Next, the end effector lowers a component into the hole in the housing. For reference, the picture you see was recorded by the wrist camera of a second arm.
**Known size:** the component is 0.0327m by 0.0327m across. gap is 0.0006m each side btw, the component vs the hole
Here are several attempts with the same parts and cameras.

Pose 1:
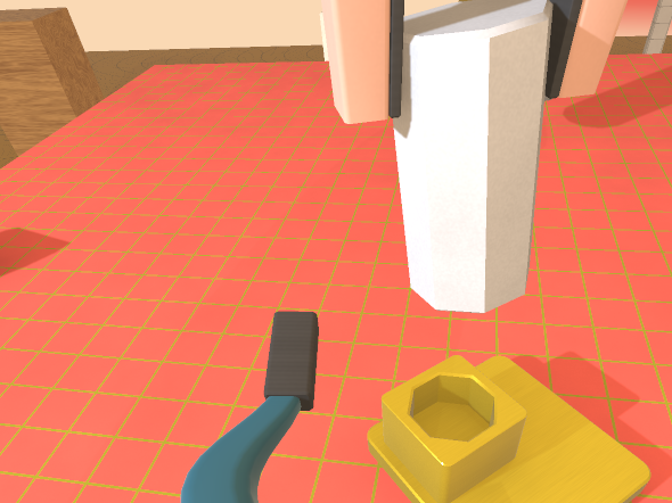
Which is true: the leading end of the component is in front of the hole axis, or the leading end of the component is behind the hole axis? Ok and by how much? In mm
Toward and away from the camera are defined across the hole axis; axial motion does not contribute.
in front, 9 mm
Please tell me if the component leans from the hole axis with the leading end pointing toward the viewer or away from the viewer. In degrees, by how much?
toward, 1°

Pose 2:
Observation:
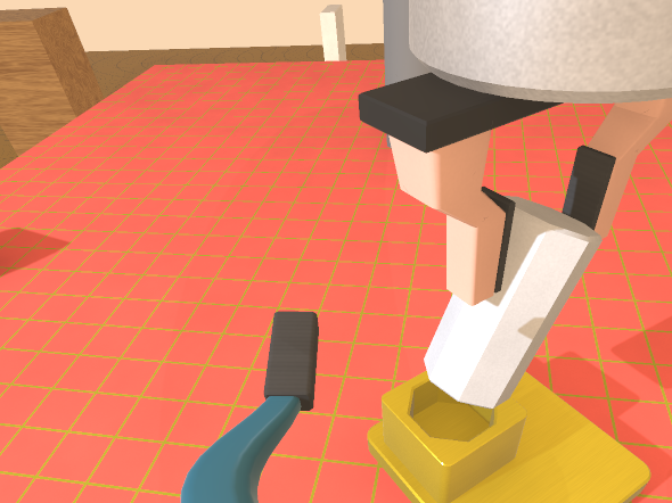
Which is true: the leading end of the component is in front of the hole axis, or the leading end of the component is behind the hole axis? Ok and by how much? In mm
in front, 3 mm
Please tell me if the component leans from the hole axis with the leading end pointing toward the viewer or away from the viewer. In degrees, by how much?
toward, 18°

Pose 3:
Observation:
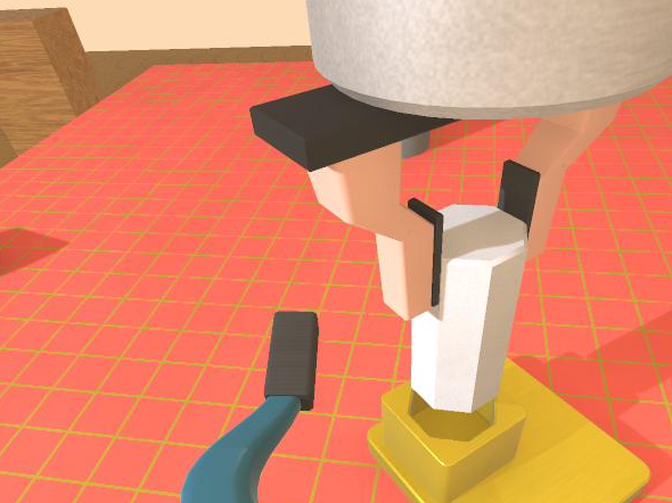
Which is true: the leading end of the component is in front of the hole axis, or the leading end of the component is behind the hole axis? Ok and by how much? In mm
0 mm
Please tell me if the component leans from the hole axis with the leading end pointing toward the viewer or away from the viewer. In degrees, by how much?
0°

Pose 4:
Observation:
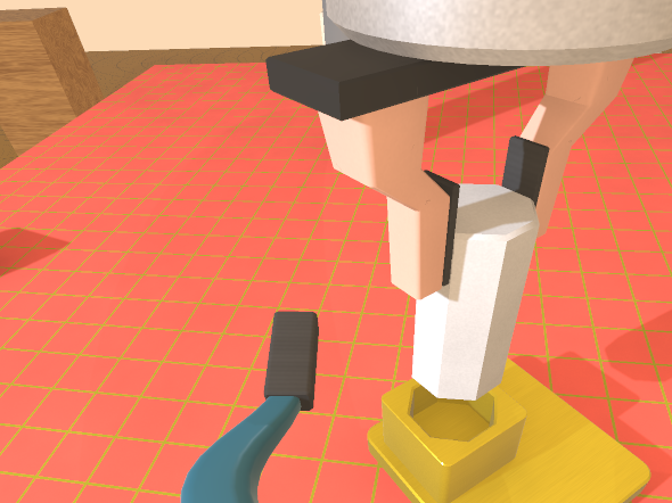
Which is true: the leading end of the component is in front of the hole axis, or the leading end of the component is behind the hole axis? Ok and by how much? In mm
0 mm
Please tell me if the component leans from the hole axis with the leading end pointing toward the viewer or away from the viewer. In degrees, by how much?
toward, 2°

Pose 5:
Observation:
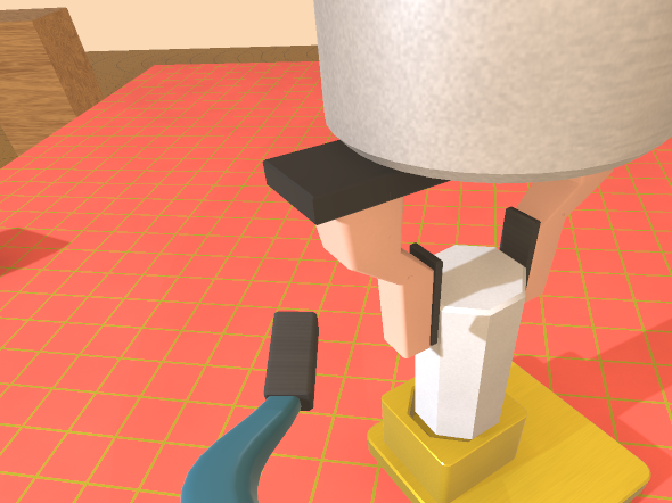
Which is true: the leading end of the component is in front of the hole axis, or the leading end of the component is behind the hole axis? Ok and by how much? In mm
in front, 2 mm
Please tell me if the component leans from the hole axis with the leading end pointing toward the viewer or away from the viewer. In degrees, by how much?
away, 3°

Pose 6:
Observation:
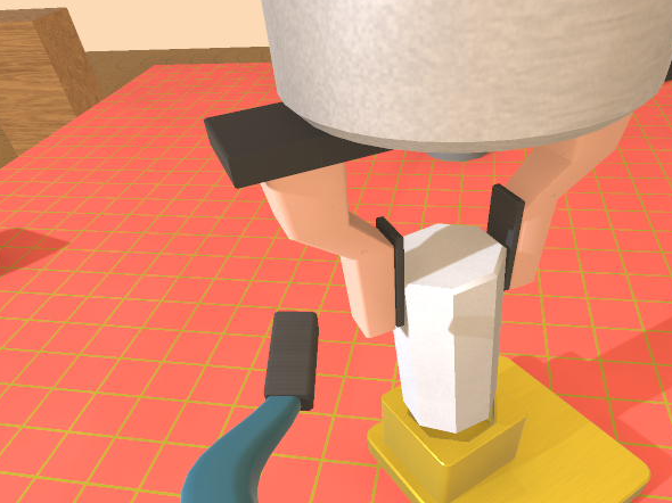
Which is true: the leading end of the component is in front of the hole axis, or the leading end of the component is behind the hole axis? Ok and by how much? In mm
in front, 8 mm
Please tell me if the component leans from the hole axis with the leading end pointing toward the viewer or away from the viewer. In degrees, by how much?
away, 2°

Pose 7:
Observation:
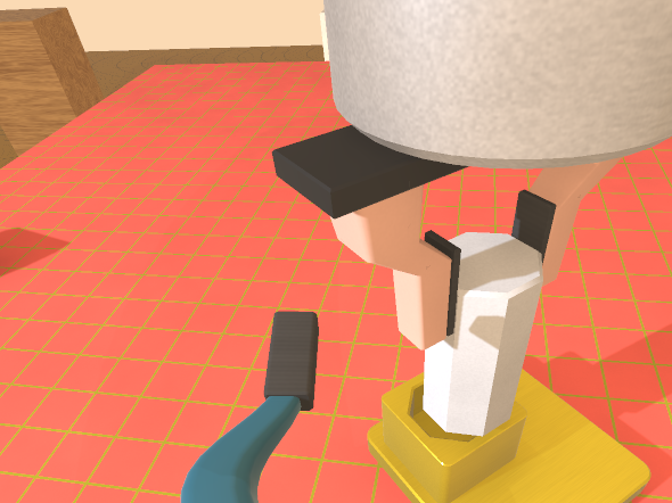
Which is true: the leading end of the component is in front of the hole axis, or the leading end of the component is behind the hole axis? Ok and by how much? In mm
in front, 5 mm
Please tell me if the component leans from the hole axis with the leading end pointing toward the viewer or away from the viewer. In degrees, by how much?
0°

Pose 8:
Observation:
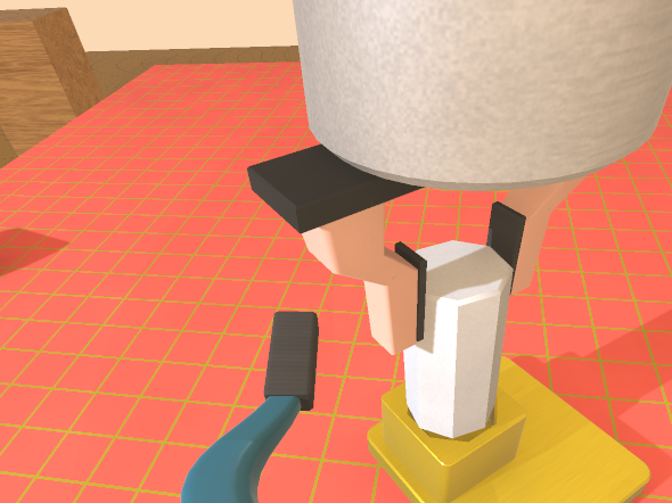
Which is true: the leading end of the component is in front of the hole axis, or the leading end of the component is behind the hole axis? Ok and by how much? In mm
in front, 3 mm
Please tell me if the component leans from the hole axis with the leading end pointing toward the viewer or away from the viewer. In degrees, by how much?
toward, 1°
